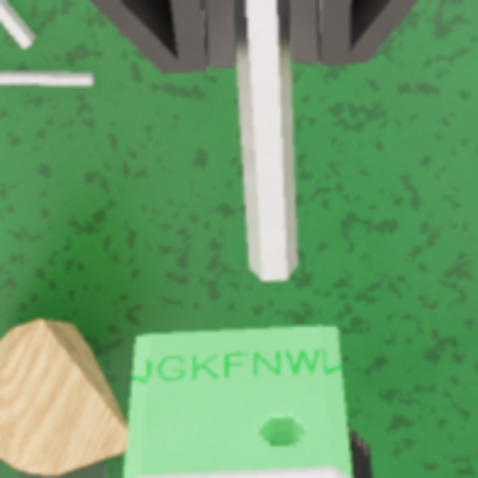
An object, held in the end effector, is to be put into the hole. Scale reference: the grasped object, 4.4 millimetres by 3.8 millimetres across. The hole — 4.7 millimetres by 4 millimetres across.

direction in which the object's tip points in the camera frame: [0.04, 0.78, 0.62]
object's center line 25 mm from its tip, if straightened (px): [259, 24]
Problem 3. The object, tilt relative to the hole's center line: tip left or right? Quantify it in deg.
0°
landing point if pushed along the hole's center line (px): [281, 402]
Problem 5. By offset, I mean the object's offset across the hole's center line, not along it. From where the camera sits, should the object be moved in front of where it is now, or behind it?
in front
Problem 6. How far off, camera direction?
3.9 mm too far from the camera.
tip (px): [273, 268]
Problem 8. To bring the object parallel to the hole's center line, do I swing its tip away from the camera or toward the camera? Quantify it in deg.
0°
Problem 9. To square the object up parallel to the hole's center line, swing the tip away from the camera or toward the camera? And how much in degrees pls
0°
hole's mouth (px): [282, 429]
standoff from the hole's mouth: 17.1 mm
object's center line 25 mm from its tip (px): [261, 25]
